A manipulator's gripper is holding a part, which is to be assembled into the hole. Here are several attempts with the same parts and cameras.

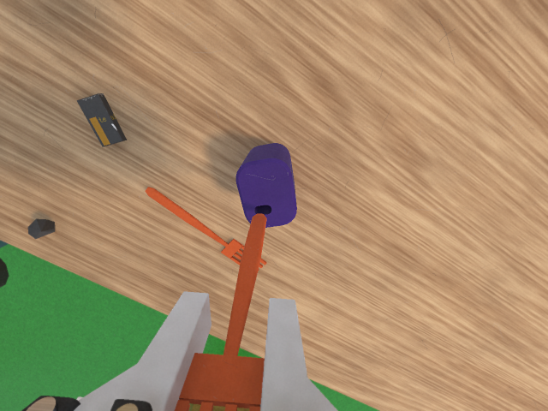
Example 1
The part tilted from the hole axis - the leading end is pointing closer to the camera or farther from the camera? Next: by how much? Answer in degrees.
0 degrees
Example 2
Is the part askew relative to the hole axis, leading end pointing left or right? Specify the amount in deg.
0 degrees
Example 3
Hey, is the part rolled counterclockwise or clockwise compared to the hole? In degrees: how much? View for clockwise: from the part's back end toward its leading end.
clockwise, 13 degrees
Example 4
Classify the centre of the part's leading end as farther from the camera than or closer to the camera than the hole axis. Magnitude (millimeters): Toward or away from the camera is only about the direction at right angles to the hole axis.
0 mm
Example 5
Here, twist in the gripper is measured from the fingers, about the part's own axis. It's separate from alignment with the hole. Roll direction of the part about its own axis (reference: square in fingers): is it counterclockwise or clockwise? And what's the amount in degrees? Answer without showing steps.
0 degrees
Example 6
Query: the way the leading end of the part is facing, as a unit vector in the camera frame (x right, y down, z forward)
[0.05, -0.42, 0.91]

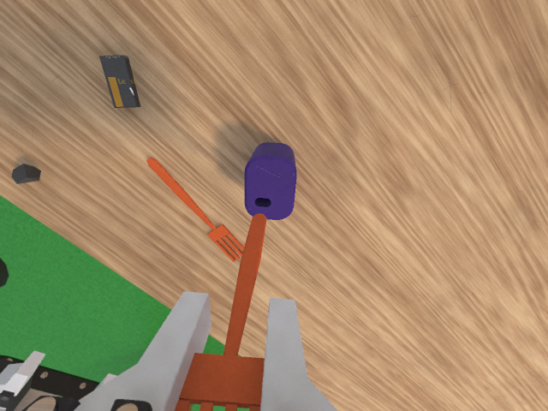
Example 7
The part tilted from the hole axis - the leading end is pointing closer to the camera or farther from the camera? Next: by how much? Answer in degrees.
0 degrees
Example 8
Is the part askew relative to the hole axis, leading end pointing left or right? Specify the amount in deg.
0 degrees
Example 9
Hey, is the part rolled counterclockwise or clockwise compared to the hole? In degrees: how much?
0 degrees
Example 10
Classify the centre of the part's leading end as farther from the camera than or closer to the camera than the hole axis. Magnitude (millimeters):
0 mm
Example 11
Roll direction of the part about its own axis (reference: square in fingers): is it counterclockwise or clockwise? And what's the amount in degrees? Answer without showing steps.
0 degrees
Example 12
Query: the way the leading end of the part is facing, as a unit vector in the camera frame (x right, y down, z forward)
[0.05, -0.42, 0.91]

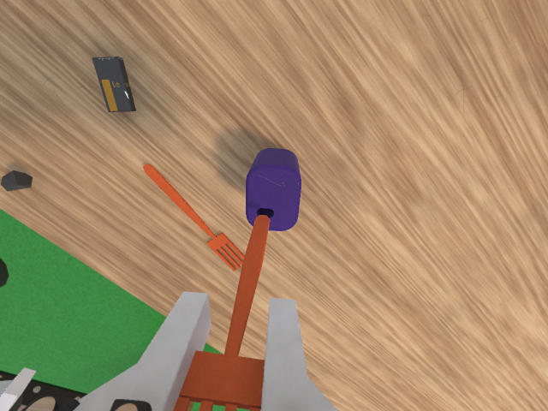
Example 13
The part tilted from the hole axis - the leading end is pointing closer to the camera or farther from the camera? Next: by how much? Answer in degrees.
0 degrees
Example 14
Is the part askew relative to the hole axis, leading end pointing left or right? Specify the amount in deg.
right, 1 degree
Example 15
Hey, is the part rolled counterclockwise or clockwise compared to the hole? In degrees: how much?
clockwise, 3 degrees
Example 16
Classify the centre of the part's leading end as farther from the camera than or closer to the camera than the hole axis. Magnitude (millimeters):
closer, 1 mm
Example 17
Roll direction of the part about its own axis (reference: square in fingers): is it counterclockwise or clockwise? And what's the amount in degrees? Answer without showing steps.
clockwise, 3 degrees
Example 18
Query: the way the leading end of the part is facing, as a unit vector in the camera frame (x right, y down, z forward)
[0.07, -0.40, 0.91]

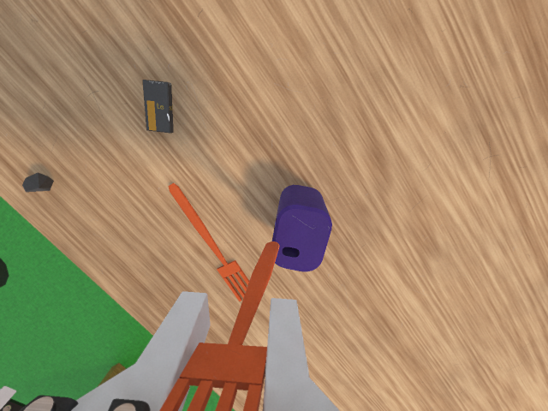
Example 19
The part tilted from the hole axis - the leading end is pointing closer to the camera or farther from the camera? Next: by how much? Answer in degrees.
farther, 10 degrees
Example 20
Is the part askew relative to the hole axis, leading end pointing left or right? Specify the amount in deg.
right, 4 degrees
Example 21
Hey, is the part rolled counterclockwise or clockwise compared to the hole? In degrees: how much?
counterclockwise, 14 degrees
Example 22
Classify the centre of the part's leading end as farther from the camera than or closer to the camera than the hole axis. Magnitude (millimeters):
closer, 5 mm
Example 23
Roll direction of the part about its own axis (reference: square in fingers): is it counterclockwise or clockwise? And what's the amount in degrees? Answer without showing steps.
counterclockwise, 6 degrees
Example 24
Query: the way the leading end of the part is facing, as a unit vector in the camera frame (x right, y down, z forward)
[0.13, -0.16, 0.98]

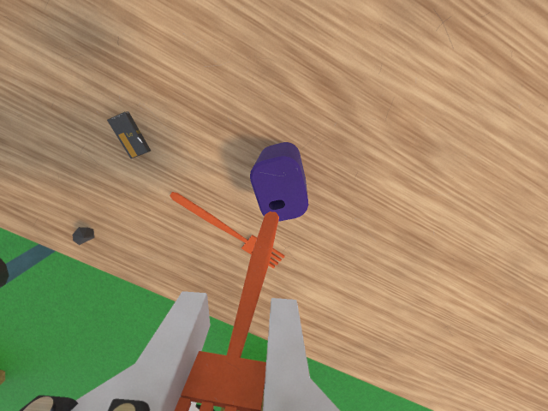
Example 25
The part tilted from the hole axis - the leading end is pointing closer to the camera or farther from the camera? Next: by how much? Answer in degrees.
closer, 1 degree
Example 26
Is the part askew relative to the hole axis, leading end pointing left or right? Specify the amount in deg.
right, 2 degrees
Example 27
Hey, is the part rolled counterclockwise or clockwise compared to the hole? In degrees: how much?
clockwise, 19 degrees
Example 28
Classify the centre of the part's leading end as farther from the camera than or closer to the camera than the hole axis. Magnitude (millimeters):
closer, 3 mm
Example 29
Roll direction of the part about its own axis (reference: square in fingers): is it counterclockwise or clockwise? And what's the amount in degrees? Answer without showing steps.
0 degrees
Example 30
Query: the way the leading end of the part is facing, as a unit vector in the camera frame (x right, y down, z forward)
[0.13, -0.43, 0.89]

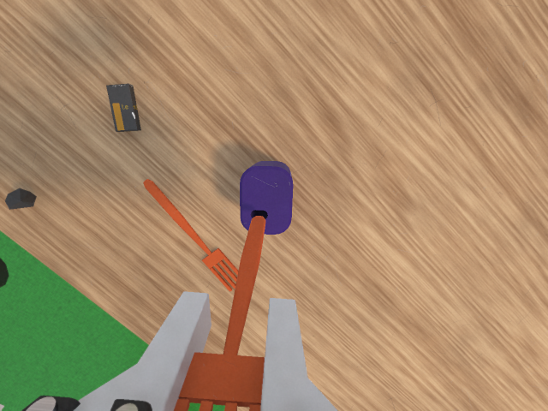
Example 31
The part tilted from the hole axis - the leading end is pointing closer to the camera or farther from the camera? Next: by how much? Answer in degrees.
closer, 9 degrees
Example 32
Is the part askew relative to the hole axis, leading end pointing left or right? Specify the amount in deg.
left, 3 degrees
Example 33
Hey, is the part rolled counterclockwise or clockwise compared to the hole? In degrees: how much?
clockwise, 2 degrees
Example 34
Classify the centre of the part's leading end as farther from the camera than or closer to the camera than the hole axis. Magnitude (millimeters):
closer, 2 mm
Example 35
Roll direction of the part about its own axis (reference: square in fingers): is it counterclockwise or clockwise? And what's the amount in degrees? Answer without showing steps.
0 degrees
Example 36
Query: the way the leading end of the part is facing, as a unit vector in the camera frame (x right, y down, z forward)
[0.04, -0.40, 0.92]

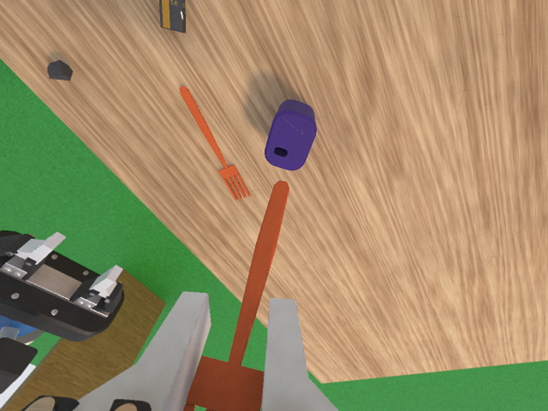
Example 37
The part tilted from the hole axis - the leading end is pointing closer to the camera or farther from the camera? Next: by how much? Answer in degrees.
closer, 12 degrees
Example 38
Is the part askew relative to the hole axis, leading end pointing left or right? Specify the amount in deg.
right, 3 degrees
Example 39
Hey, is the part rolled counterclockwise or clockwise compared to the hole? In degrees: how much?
counterclockwise, 10 degrees
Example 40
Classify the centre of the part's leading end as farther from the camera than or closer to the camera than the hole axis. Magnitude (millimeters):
closer, 7 mm
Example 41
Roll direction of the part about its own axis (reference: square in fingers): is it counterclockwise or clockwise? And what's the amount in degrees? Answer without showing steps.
clockwise, 3 degrees
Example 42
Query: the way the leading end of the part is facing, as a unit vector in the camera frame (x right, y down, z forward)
[0.19, -0.69, 0.70]

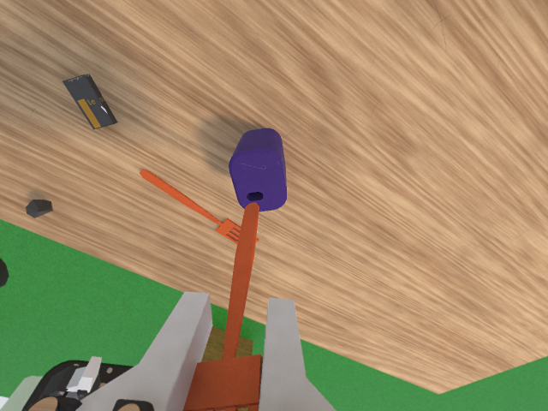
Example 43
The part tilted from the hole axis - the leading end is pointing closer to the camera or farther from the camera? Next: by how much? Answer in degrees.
farther, 2 degrees
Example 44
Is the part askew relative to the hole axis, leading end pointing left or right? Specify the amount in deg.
left, 1 degree
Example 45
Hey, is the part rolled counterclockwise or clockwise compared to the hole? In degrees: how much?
counterclockwise, 6 degrees
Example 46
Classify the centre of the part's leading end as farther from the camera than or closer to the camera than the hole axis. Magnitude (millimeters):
closer, 5 mm
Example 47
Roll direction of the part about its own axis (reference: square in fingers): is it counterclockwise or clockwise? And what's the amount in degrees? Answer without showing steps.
counterclockwise, 17 degrees
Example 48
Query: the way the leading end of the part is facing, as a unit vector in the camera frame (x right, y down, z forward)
[0.00, -0.51, 0.86]
